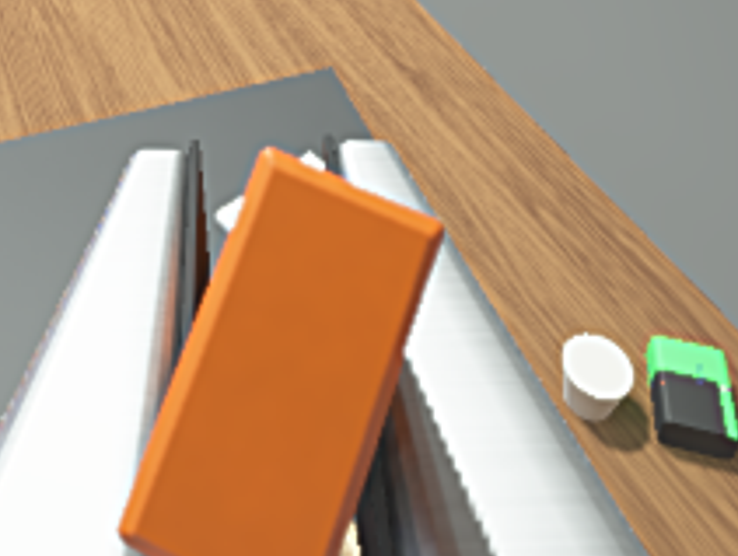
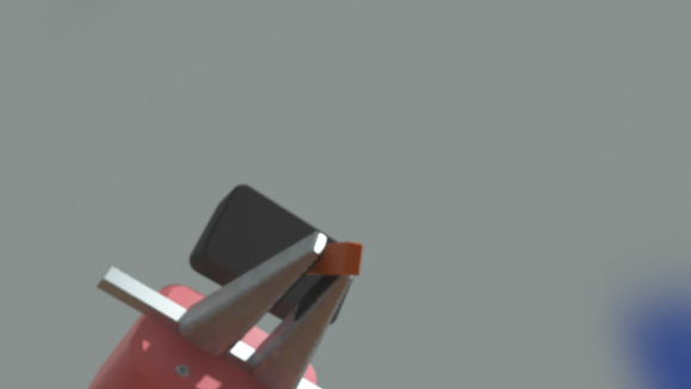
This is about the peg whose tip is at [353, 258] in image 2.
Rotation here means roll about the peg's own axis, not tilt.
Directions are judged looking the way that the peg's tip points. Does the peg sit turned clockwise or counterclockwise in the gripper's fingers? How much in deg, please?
clockwise, 25°
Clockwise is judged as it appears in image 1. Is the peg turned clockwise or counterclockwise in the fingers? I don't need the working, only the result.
clockwise
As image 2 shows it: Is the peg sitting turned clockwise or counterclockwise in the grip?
counterclockwise
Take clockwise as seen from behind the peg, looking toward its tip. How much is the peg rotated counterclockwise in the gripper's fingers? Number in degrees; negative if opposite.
-25
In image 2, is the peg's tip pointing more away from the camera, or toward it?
toward
